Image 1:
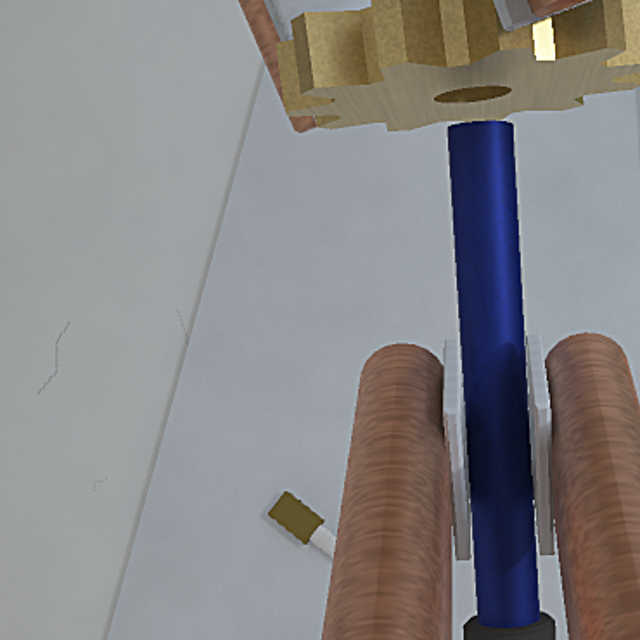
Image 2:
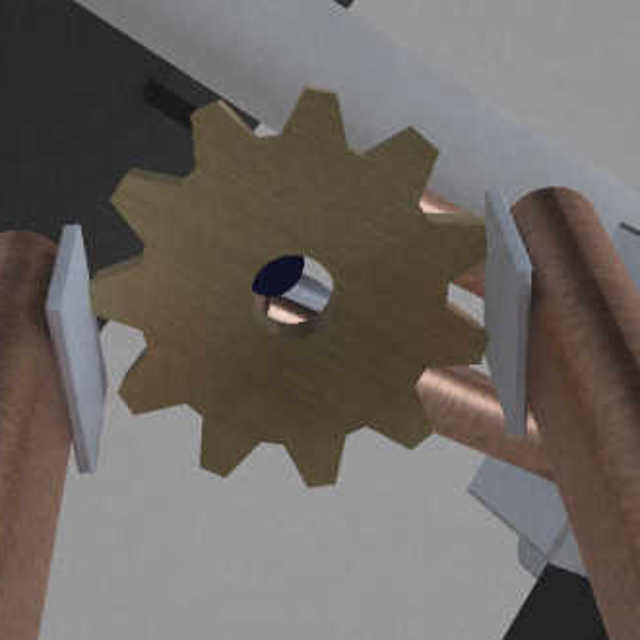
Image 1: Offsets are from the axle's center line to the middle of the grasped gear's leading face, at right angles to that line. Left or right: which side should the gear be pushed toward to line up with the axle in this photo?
right
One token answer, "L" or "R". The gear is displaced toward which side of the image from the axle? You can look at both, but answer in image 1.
L
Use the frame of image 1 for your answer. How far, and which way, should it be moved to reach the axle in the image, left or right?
1 mm right
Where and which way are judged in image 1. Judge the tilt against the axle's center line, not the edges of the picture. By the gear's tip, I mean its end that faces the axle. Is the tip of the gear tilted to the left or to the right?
The tip is tilted to the right.
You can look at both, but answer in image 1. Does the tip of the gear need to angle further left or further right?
Further left
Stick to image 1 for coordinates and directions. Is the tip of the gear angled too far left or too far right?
Too far right
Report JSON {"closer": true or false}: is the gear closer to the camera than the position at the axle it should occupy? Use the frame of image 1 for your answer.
{"closer": true}
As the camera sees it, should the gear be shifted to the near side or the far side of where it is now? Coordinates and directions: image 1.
the far side
